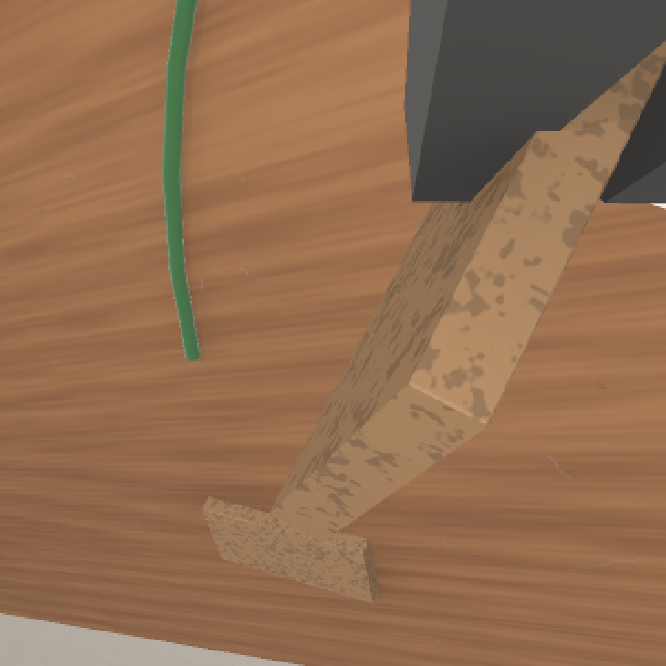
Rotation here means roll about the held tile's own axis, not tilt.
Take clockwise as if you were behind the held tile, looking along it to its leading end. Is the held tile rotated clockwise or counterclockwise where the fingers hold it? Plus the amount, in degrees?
Clockwise, 29 deg
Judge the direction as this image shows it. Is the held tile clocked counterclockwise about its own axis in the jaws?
No
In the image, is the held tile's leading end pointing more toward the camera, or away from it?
Away
